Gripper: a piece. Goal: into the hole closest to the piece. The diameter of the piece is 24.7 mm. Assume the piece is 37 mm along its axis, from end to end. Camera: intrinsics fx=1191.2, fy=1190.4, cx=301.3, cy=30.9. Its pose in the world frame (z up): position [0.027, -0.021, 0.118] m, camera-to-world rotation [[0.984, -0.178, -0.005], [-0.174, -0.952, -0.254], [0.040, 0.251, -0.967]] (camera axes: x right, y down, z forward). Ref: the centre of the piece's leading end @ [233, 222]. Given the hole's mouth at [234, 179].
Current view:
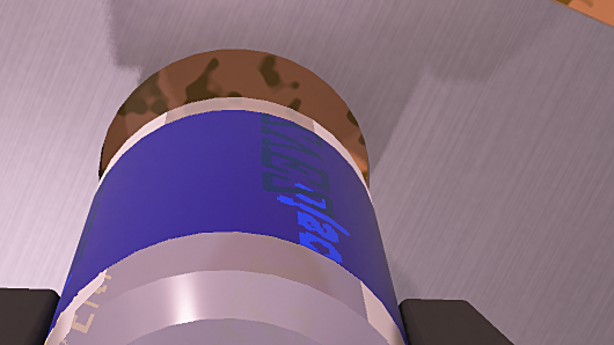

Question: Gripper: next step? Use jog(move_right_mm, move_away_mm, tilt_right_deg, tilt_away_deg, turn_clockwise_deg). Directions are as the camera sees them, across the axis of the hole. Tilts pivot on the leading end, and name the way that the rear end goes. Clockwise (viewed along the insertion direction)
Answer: jog(0.0, 0.3, 0, 0, 0)
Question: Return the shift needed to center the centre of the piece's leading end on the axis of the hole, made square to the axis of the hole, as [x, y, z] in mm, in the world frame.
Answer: [-0.1, -0.3, 0.0]
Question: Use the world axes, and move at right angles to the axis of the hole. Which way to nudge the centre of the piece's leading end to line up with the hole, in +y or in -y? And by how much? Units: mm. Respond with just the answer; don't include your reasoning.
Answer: 0.3 mm -y
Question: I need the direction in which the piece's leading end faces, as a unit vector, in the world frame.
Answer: [0.00, 0.00, -1.00]
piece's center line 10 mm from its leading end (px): [231, 273]
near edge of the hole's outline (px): [239, 49]
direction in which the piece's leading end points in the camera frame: [-0.04, -0.25, 0.97]
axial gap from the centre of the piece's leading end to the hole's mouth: 11.3 mm
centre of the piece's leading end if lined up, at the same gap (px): [233, 226]
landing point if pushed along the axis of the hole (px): [235, 176]
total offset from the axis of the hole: 0.3 mm
